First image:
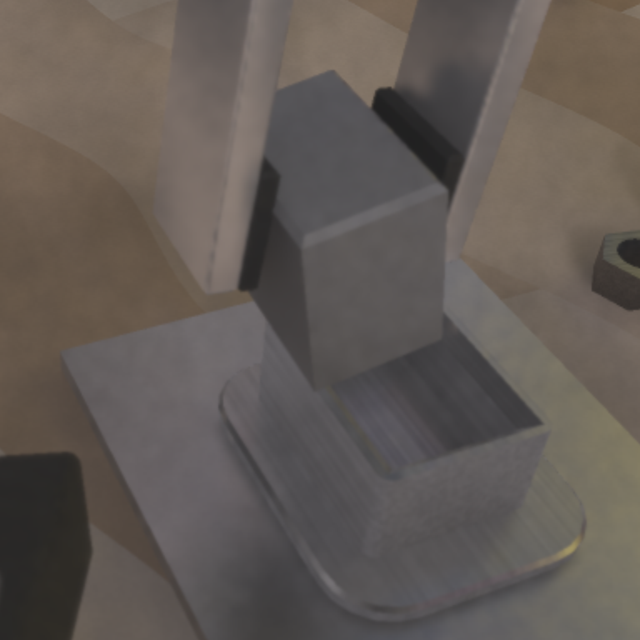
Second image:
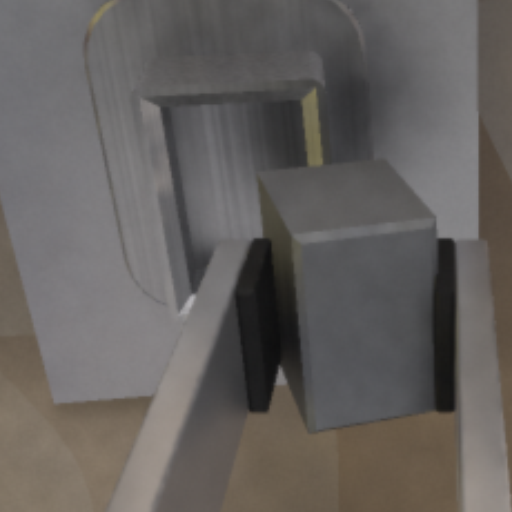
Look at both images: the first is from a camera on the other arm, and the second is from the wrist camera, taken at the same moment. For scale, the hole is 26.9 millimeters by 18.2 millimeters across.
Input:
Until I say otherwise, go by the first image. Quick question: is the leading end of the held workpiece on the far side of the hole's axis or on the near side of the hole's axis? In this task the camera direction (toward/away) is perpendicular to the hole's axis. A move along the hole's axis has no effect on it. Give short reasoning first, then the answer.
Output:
The first image: leading end at (329,303), hole at (402,368)
The second image: leading end at (326,256), hole at (243,206)
Let g be the gap along the axis, d the offset away from the first image's camera, and s the offset to the right in the first image
s ≈ -10.3 mm
In the first image it looks 5.9 mm out along the axis: 0.75 g + 0.66 d + 0.03 s = 5.9
In the second image it looks 4.9 mm out along the axis: 0.37 g + 0.85 d - 0.38 s = 4.9
Solving: g = 11.8 mm, d = -4.0 mm
So: near side
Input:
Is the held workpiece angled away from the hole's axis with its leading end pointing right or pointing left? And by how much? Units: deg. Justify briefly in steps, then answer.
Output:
Leading end at (329,303)
20 mm back along its center line: (320,167)
If it were straight, that would be at (351,156)
The difference has a component of 27.9 px left
At about 9.44 px/mm, that's 27.9 / 9.44 = 3.0 mm
Its back end leans asin(3.0 / 20) = 9° that way, so its leading end points right
So: right, 9°
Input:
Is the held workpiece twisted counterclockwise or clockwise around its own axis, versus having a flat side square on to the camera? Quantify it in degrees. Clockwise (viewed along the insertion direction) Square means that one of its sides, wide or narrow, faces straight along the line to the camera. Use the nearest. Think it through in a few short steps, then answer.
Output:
Across its leading end, its midline runs from (275,325) to (383,281)
Square to the camera, that would run from (270,308) to (390,298)
So it's rolled about 24° counterclockwise
So: counterclockwise, 24°
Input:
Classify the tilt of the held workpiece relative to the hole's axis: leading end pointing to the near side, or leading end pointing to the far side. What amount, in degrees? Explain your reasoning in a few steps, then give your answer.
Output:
Leading end at (329,303)
20 mm back along its center line: (320,167)
If it were straight, that would be at (351,156)
The difference has a component of 13.0 px to the near side
At about 5.15 px/mm, that's 13.0 / 5.15 = 2.5 mm
Its back end leans asin(2.5 / 20) = 7° that way, so its leading end points to the far side
So: far side, 7°
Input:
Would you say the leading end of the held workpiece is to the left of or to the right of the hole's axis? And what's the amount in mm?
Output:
left, 10.3 mm
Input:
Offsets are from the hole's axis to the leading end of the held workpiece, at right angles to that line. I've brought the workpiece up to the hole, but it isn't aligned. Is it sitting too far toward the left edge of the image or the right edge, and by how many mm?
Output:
The left edge, 10.3 mm
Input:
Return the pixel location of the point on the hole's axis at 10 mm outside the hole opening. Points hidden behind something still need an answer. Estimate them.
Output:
(416,307)
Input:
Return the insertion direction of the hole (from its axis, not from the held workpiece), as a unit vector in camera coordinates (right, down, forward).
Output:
[-0.02, 0.68, 0.74]
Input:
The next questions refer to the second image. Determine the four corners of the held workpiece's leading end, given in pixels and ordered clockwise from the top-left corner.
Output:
(262,175), (377,163), (383,328), (279,343)
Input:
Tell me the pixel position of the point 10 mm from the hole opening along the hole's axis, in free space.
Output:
(241,235)
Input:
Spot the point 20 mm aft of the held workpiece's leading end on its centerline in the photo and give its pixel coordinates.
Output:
(366,322)
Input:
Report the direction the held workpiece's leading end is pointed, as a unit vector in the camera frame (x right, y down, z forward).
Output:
[-0.34, -0.49, 0.80]
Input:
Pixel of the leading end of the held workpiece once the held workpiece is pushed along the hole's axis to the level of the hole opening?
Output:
(324,221)
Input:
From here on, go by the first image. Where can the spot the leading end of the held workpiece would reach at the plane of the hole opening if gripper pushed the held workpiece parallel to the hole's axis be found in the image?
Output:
(319,374)
